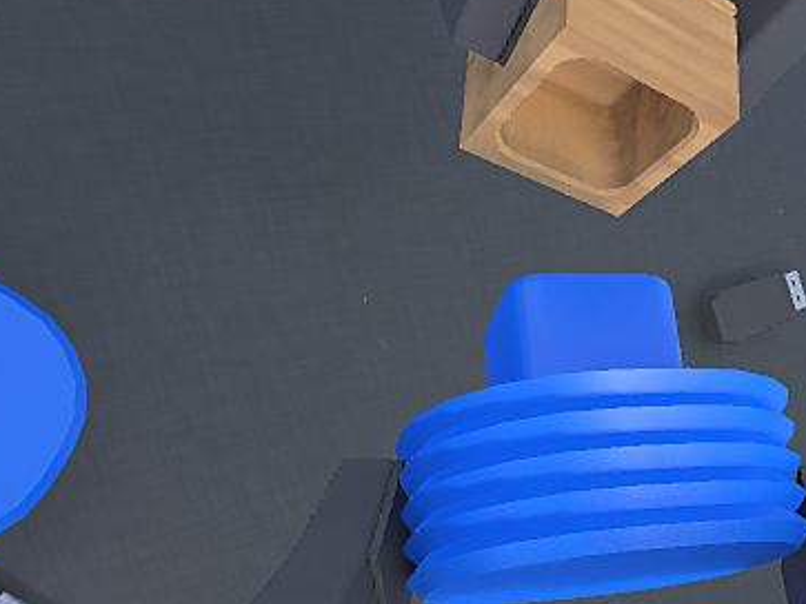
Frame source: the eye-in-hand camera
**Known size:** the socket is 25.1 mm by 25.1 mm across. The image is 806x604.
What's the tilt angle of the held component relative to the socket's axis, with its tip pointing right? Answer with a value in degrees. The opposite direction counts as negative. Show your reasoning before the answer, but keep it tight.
Tip at (573, 308)
30 mm back along its center line: (599, 510)
If it were straight, that would be at (566, 506)
The difference has a component of 33.7 px right
At about 7.38 px/mm, that's 33.7 / 7.38 = 4.6 mm
Its rear end leans asin(4.6 / 30) = 9° that way, so its tip points left
=> -9

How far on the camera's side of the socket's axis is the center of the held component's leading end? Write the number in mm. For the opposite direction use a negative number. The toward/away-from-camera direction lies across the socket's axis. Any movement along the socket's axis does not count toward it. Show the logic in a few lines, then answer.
Tip at (573, 308), socket at (596, 134)
Gap along the axis ≈ 32.3 mm
Pushed straight in, it lands at (579, 126)
Its miss has a component of 6.7 px closer to the camera
Scale that way ≈ 4.26 px/mm
Offset = 6.7 / 4.26 = 1.6 mm
=> 1.6

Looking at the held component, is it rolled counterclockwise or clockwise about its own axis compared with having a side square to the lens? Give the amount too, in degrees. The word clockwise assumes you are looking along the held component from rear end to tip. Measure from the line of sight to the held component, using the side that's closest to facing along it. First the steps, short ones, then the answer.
Across its tip, its midline runs from (496, 308) to (646, 308)
Square to the camera, that would run from (495, 318) to (651, 298)
So it's rolled about 18° clockwise
=> 18 deg clockwise

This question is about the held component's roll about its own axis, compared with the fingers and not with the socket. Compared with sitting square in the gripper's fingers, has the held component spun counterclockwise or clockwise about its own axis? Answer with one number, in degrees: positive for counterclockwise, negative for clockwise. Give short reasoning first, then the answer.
Across its tip, its midline runs from (496, 308) to (646, 308)
Square in the fingers, that would run from (495, 317) to (651, 298)
So it's rolled about 17° clockwise
=> -17

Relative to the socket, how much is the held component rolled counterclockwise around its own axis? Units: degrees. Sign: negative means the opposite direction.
18

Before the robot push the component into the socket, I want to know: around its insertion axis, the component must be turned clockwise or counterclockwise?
Clockwise

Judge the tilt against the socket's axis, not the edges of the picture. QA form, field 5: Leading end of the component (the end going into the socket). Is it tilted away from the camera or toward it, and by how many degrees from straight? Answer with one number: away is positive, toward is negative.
-7°

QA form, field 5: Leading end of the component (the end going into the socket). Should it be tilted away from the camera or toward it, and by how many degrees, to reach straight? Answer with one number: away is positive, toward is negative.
7°

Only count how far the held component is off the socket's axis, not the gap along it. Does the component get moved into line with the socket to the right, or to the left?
right

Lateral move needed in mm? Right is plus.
2.6 mm

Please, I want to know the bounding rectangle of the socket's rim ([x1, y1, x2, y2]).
[488, 50, 708, 200]

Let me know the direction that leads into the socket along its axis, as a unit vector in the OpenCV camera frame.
[0.02, -0.94, 0.35]

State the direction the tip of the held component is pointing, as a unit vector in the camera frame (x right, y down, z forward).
[-0.13, -0.96, 0.24]

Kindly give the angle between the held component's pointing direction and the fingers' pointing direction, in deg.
39

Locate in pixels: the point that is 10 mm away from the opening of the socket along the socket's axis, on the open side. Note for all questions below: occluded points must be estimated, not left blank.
(594, 186)

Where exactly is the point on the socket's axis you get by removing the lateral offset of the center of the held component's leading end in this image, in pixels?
(591, 314)
